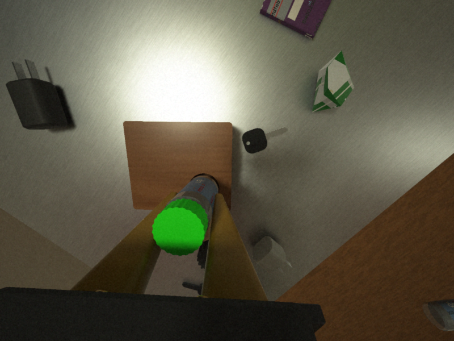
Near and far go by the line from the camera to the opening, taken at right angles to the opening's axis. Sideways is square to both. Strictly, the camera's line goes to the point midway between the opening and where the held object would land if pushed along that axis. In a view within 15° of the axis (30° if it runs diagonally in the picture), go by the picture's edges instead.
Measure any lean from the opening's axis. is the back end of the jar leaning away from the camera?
no
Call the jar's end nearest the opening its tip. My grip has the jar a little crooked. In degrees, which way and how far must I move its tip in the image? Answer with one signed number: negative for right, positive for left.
2°
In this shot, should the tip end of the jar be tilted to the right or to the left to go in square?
It should be tilted to the left.
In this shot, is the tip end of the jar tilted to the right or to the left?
It's tilted to the right.
